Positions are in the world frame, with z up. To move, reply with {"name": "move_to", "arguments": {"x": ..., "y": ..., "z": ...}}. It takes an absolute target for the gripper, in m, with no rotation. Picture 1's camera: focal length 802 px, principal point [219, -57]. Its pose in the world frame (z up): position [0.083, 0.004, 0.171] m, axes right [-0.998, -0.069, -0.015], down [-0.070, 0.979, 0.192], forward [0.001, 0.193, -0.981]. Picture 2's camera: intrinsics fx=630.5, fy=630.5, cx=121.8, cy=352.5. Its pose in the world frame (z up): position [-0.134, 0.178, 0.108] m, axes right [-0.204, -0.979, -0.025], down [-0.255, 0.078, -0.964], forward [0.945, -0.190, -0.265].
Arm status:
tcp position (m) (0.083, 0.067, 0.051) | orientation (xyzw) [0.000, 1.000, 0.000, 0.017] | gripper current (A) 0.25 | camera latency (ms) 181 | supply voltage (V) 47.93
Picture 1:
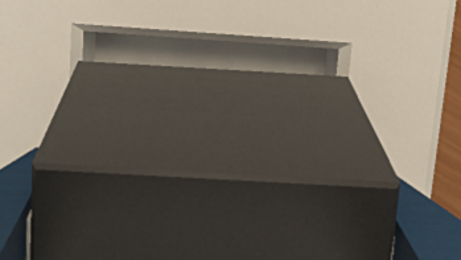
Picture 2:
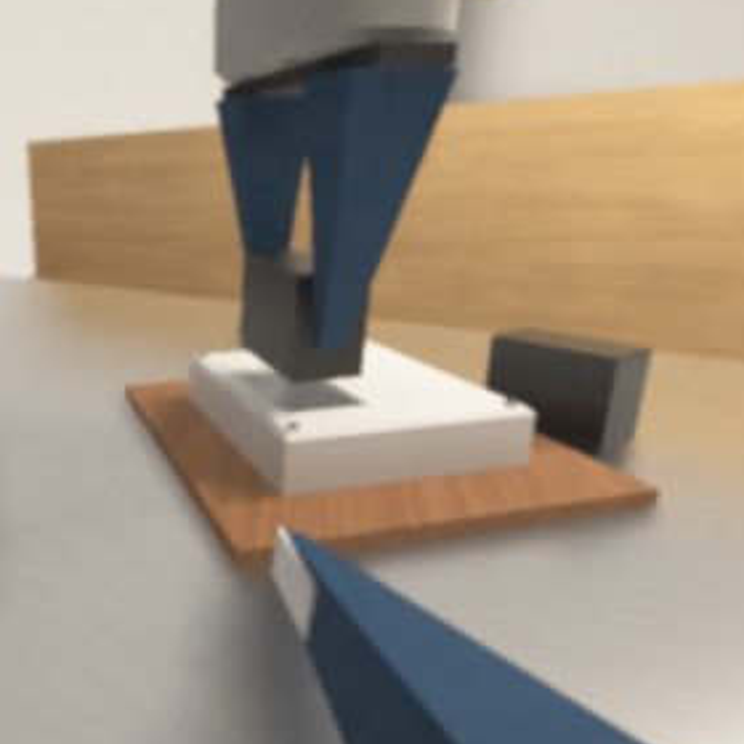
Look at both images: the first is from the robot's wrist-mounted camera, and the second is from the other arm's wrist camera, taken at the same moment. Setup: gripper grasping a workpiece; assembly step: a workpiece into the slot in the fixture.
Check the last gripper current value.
0.25 A
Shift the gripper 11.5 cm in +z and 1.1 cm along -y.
{"name": "move_to", "arguments": {"x": 0.083, "y": 0.056, "z": 0.166}}
